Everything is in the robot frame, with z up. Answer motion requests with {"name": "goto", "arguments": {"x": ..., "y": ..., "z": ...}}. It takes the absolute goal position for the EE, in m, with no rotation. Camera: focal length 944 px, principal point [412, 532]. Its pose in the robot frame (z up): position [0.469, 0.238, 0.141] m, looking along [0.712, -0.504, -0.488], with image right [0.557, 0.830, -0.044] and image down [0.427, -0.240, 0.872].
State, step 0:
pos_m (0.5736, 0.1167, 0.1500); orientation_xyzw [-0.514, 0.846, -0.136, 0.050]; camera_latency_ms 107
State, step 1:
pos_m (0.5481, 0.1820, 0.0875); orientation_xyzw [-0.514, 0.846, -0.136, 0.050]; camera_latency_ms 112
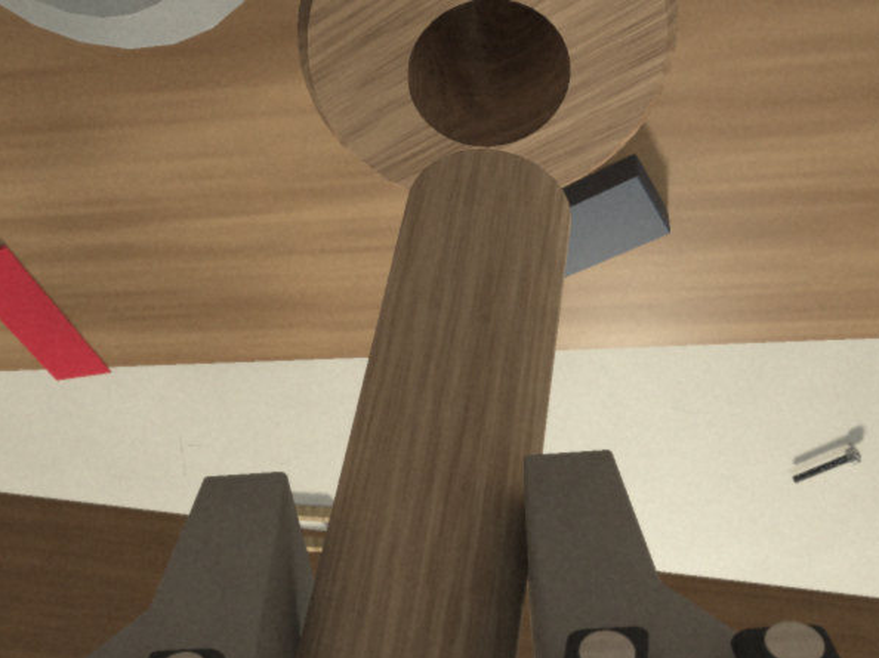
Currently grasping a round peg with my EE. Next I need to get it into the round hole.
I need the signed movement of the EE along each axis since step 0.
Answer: (-0.0255, 0.0653, -0.0625)

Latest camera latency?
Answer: 112 ms

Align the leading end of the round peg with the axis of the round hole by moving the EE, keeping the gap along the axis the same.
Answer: {"name": "goto", "arguments": {"x": 0.5449, "y": 0.1835, "z": 0.0875}}
